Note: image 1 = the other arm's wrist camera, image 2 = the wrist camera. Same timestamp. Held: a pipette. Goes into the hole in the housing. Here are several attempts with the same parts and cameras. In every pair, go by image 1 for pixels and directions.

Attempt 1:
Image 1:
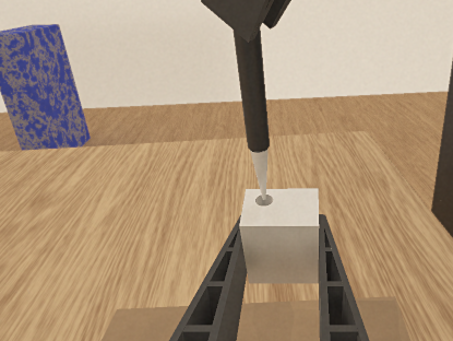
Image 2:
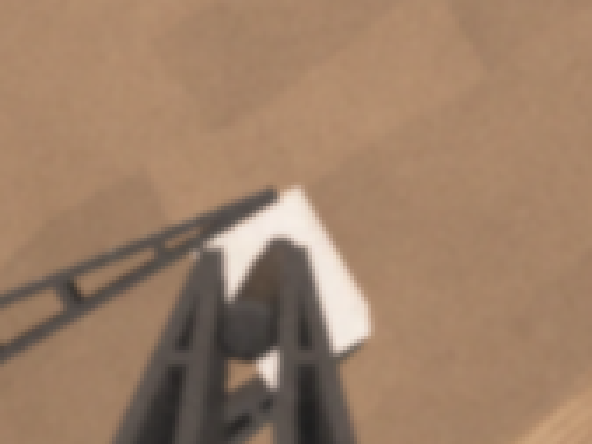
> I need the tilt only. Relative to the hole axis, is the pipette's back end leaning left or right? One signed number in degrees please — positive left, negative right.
0.0
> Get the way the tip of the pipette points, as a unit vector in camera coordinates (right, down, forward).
[0.01, 0.73, 0.69]

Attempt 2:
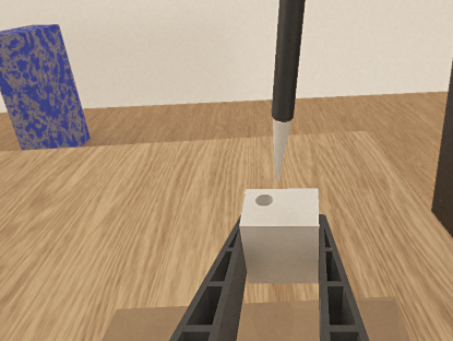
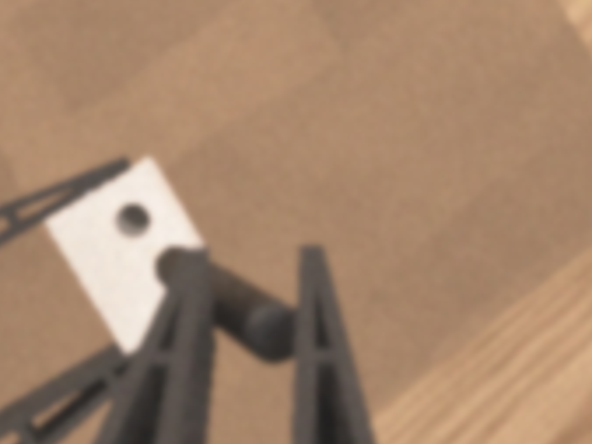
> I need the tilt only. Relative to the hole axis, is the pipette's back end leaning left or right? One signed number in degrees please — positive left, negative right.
-8.2
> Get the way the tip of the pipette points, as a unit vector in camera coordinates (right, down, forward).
[-0.12, 0.83, 0.54]

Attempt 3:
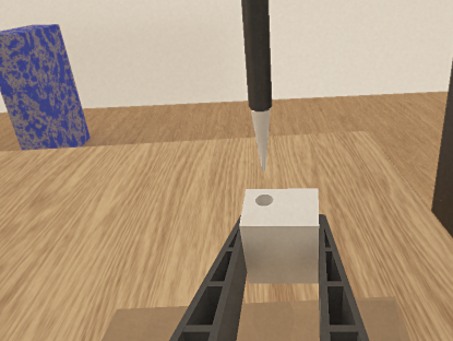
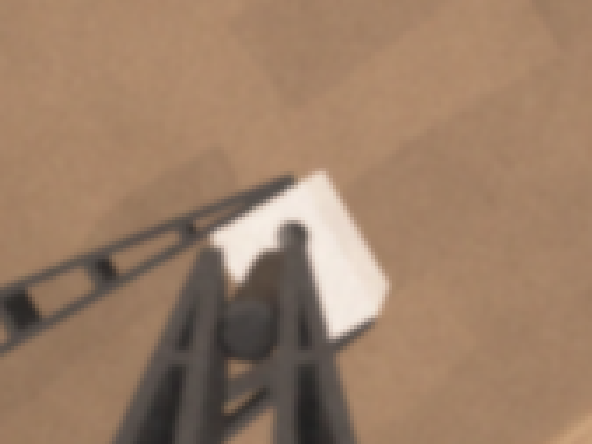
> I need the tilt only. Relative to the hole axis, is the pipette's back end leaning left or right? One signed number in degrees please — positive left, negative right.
-2.3
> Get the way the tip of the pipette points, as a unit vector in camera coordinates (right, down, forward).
[-0.02, 0.79, 0.61]

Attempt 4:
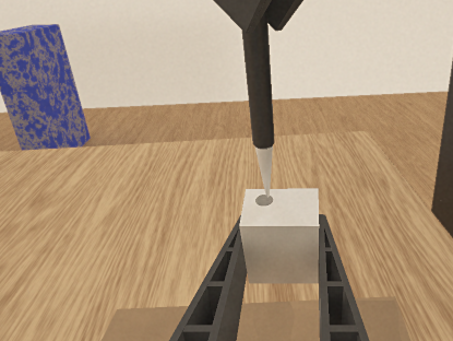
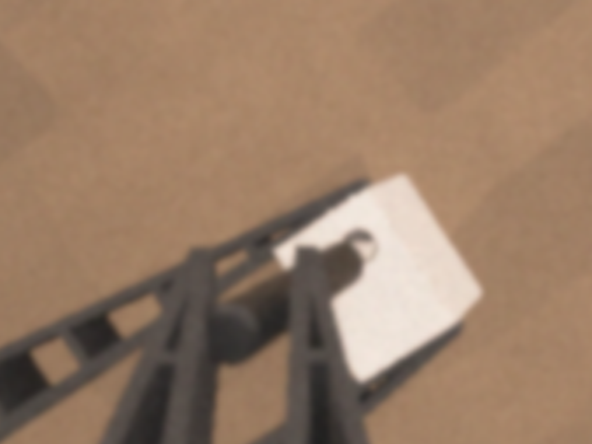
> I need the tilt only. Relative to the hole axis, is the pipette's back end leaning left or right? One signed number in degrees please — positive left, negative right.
-0.8
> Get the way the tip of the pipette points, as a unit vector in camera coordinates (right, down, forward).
[-0.01, 0.74, 0.67]

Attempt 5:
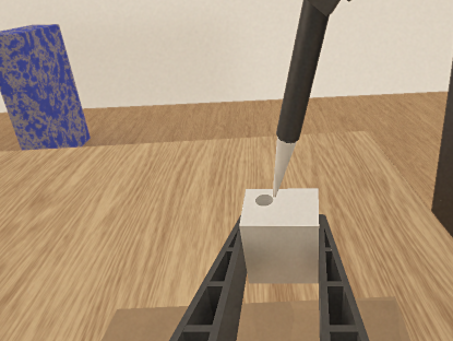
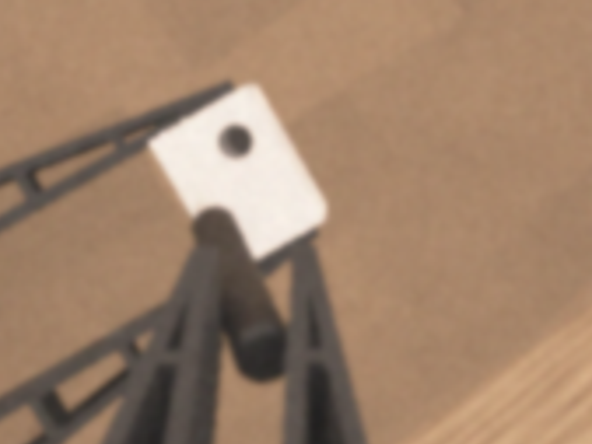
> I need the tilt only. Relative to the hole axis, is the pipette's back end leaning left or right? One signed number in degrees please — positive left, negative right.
-13.8
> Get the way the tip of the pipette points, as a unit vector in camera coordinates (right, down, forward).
[-0.22, 0.76, 0.61]

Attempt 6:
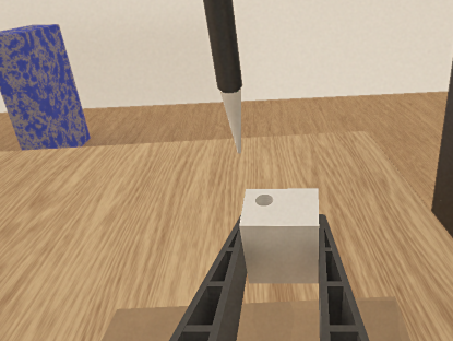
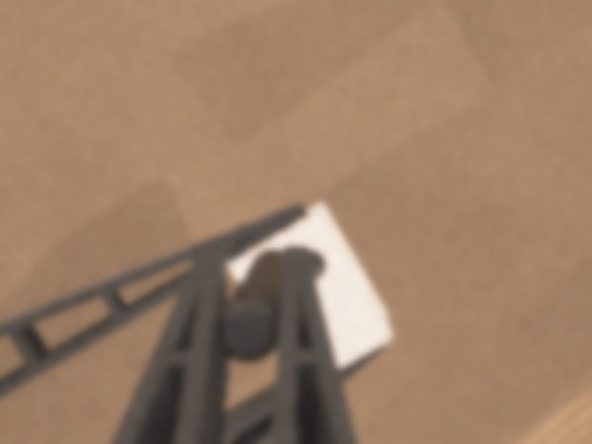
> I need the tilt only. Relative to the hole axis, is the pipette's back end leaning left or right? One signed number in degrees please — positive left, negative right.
0.0
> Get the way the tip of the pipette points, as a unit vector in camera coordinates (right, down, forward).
[0.01, 0.73, 0.69]
